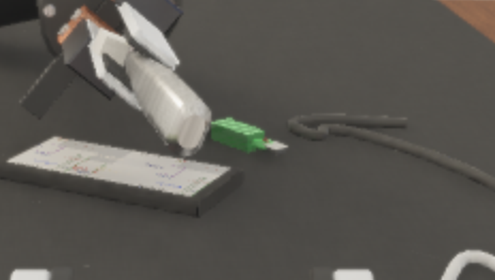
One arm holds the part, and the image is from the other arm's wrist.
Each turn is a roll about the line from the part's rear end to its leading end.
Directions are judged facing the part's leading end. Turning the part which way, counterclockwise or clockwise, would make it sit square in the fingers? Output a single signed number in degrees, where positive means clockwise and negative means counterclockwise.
18
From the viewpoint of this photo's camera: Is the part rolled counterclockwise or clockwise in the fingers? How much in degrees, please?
18° counterclockwise
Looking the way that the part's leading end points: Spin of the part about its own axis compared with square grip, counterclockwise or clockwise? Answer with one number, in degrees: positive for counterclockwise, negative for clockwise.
-18
